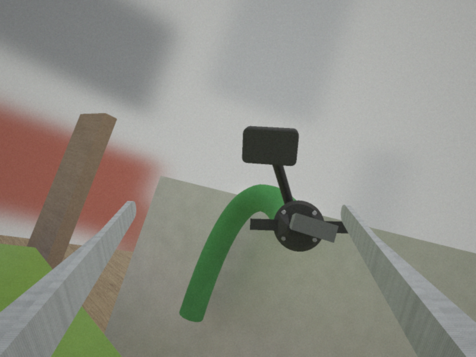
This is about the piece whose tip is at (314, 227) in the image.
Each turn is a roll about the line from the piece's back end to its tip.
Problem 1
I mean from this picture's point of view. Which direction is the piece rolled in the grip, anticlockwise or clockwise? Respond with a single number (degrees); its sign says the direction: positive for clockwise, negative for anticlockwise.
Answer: 16
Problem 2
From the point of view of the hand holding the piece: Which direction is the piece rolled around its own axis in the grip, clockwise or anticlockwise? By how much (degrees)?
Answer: 16 degrees anticlockwise
